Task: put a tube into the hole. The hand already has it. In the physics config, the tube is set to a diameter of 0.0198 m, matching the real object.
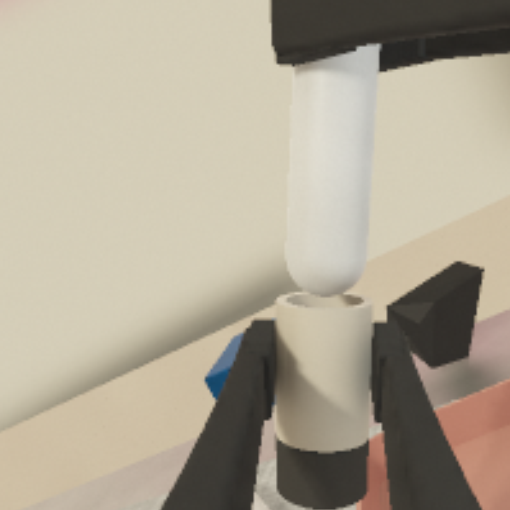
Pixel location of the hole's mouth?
[324, 300]
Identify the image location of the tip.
[324, 295]
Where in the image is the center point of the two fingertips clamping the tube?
[326, 27]
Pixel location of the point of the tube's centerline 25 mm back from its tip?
[329, 193]
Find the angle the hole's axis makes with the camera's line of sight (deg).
79
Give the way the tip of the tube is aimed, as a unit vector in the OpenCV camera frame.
[-0.03, 0.98, 0.21]
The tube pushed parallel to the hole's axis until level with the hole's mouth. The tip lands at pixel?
[324, 305]
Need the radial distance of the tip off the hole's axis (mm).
7.4
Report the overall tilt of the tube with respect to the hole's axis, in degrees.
3
